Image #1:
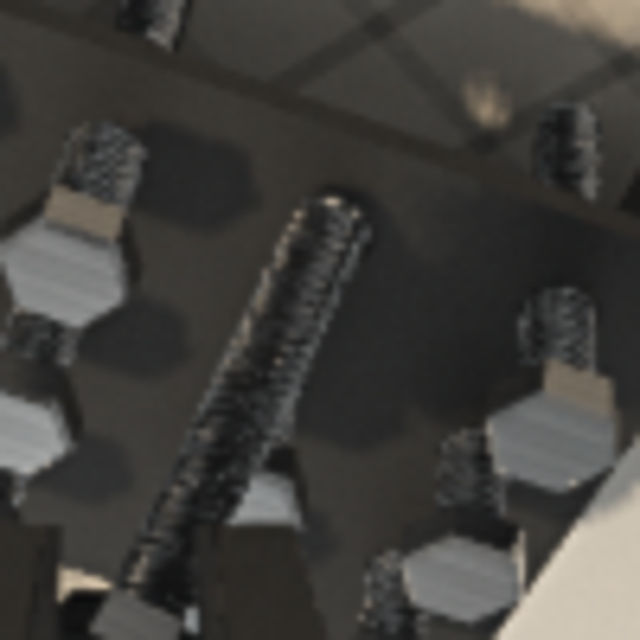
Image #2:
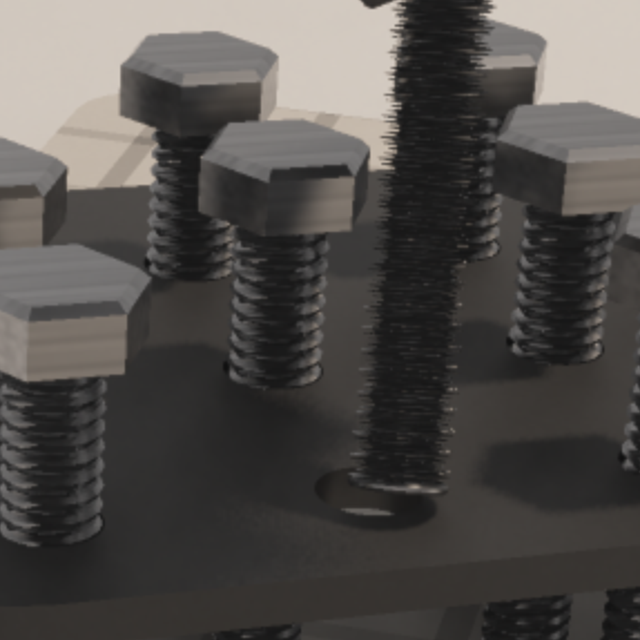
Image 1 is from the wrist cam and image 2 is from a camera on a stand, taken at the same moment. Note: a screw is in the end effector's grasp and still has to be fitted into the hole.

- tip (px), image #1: x=335, y=218
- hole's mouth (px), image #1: x=336, y=234
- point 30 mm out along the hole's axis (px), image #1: x=296, y=440
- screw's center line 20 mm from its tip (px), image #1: x=259, y=377
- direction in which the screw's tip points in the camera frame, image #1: [0.42, -0.78, 0.46]
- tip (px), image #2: x=398, y=490
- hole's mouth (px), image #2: x=369, y=490
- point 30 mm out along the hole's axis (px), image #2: x=398, y=118
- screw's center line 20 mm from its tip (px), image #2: x=423, y=226
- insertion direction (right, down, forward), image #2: [-0.04, 0.89, 0.45]
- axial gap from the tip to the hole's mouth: 1 mm
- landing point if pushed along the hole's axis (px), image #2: x=396, y=508
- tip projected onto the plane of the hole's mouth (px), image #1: x=337, y=209
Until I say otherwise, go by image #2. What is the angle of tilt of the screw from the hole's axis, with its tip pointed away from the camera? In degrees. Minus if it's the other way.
-21.9
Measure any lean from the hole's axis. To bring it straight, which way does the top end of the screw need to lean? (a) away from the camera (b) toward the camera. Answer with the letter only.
b
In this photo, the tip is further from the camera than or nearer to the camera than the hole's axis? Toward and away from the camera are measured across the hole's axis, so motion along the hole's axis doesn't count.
nearer
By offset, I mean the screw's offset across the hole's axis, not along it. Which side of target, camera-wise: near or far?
Near.
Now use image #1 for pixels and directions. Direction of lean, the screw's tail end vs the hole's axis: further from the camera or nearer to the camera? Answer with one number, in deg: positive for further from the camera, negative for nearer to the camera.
18.2
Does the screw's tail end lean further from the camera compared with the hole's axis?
yes
